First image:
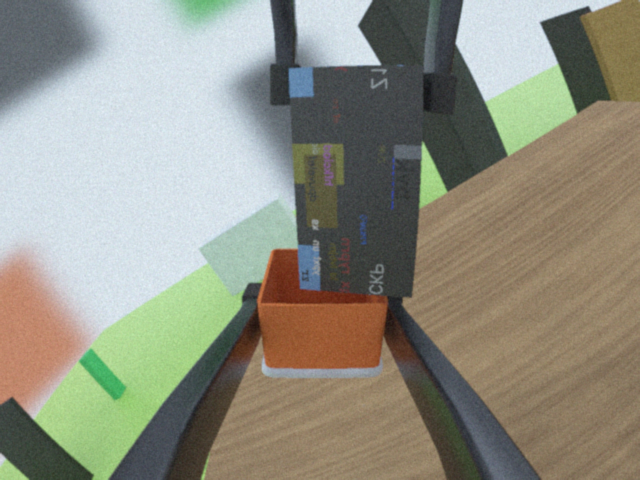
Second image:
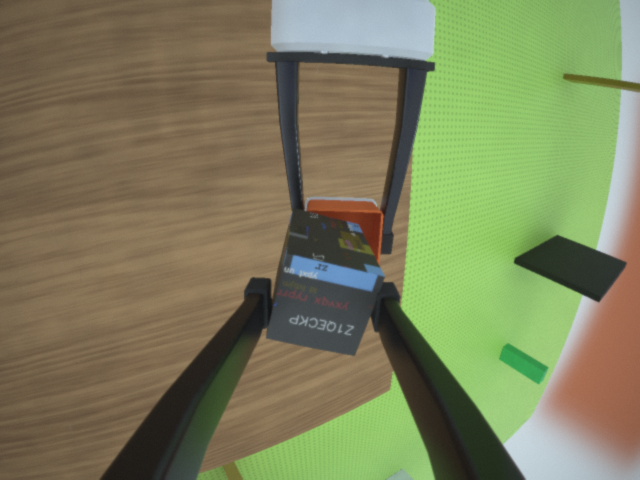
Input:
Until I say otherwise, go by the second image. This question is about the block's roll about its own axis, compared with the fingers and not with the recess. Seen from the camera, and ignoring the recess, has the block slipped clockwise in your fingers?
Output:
Yes

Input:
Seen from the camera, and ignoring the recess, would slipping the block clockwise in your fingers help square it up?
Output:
No

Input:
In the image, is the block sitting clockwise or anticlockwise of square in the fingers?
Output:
clockwise

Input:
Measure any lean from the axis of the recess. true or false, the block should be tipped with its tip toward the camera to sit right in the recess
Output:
false

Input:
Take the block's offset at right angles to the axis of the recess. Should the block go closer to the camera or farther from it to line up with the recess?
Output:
Farther

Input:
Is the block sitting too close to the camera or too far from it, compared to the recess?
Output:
Too close

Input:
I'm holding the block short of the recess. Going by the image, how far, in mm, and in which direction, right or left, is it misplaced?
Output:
16.8 mm, left

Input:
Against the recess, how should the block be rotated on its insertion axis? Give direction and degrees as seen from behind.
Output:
Anticlockwise 13°
